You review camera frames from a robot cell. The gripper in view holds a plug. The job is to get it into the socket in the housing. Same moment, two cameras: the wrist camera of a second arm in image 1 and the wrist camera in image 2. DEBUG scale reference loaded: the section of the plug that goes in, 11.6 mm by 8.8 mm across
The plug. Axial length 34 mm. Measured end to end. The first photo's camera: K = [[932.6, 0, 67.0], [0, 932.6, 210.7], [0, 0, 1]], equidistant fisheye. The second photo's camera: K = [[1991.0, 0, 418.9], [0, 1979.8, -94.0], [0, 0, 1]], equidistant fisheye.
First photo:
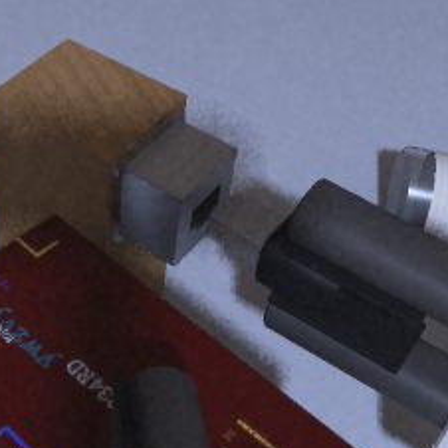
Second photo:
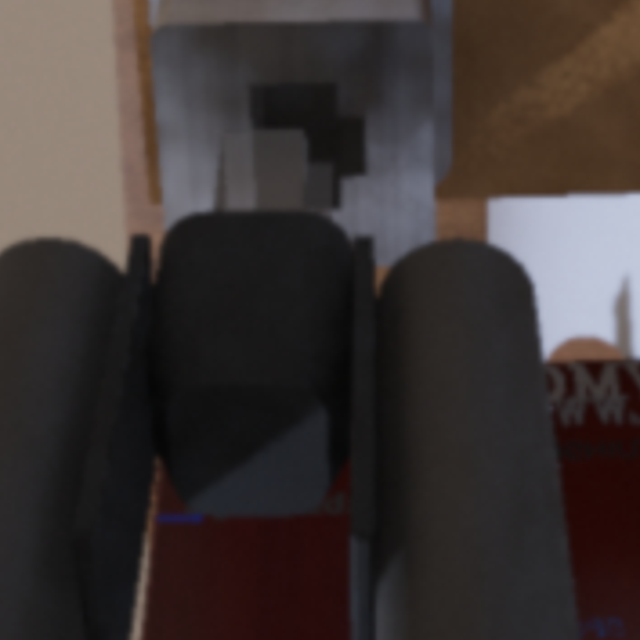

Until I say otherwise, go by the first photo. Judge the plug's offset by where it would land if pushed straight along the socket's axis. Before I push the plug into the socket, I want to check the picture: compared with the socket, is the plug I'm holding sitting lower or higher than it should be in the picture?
higher

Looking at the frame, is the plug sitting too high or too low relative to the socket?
Too high

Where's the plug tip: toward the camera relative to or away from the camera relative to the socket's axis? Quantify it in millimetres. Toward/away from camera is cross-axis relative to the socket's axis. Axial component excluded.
2 mm toward

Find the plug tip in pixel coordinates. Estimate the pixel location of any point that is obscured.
(221, 212)

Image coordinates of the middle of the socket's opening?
(205, 207)

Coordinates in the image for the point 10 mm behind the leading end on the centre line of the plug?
(257, 233)

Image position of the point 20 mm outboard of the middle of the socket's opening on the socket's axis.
(278, 247)

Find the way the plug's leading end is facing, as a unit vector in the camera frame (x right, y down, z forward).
[-0.75, -0.48, 0.45]

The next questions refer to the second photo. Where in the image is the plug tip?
(265, 188)

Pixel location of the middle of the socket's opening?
(295, 148)

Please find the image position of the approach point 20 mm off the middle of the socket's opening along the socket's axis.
(286, 277)

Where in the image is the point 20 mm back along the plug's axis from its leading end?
(256, 333)

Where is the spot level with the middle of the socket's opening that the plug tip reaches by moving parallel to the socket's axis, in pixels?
(268, 159)

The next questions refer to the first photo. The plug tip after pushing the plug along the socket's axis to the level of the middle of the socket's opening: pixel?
(204, 202)

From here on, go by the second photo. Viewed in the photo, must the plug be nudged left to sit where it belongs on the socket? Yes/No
No
